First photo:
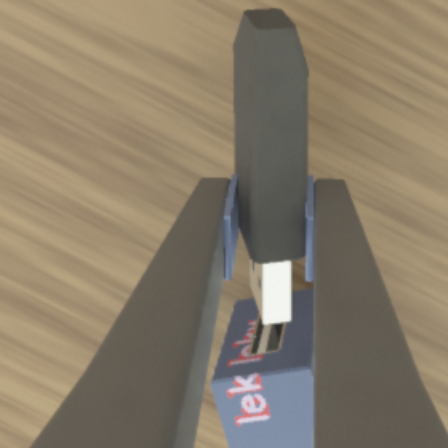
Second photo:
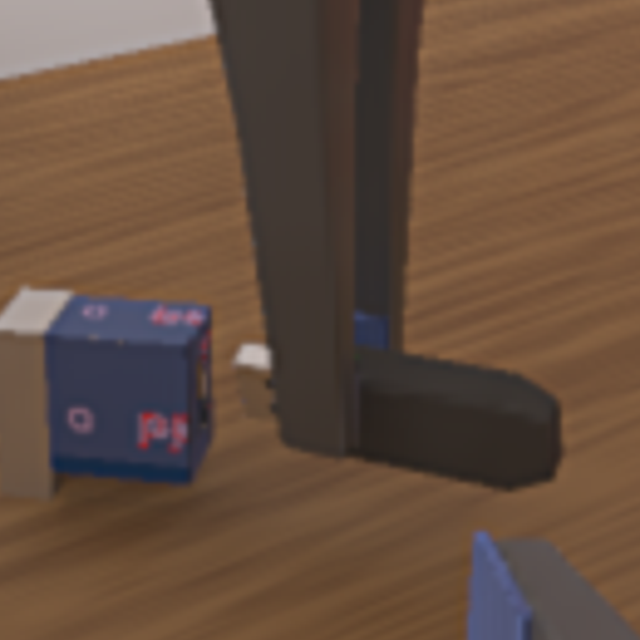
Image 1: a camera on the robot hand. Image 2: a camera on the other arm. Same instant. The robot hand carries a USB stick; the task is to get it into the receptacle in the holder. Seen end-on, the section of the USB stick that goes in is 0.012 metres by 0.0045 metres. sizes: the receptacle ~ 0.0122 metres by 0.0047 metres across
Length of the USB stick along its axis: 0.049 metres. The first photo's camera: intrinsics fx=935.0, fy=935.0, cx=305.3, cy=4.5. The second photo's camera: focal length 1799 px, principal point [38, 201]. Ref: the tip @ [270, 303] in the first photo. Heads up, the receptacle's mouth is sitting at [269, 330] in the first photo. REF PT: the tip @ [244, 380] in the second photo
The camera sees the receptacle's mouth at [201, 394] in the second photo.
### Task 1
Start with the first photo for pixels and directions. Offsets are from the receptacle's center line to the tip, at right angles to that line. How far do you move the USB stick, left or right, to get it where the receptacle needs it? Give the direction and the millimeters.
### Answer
1 mm left
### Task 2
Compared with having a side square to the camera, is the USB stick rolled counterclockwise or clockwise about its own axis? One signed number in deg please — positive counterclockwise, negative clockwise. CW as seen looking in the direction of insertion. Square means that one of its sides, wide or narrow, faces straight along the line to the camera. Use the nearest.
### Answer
11.2
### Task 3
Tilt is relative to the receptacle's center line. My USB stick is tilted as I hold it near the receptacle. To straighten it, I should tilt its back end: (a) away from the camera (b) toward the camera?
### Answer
a
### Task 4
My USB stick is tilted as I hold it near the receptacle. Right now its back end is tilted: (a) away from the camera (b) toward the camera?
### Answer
b
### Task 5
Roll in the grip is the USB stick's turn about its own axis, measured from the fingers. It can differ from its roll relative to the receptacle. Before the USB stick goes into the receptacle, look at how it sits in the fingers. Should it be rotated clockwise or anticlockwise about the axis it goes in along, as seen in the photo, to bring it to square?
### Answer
It should be rotated clockwise.
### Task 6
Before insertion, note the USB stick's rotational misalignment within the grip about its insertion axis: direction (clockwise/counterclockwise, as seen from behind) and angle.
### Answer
Counterclockwise, 13.9°
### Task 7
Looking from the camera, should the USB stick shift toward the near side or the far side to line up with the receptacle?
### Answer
Far side
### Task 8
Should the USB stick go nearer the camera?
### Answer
No
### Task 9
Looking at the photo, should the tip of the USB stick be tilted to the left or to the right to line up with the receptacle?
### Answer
To the right.
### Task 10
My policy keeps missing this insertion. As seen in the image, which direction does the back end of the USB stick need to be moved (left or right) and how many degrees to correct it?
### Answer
Left, 13.2 degrees
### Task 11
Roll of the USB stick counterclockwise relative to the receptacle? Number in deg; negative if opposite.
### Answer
18.9
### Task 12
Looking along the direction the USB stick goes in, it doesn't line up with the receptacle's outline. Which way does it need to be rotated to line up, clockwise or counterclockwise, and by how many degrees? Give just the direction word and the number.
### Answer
clockwise 18.9
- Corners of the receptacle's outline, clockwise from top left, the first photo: [261, 312], [286, 308], [278, 350], [250, 354]
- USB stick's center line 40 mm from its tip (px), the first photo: [269, 71]
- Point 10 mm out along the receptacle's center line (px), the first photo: [255, 278]
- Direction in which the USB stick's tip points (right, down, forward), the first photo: [-0.01, 0.97, 0.24]
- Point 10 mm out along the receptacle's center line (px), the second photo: [263, 399]
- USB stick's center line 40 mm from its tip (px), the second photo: [496, 429]
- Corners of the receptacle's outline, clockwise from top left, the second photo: [204, 353], [205, 422], [199, 435], [197, 365]
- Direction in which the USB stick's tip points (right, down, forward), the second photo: [-0.85, -0.13, 0.50]
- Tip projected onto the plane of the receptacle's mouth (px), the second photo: [197, 376]
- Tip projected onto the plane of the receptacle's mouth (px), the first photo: [280, 343]
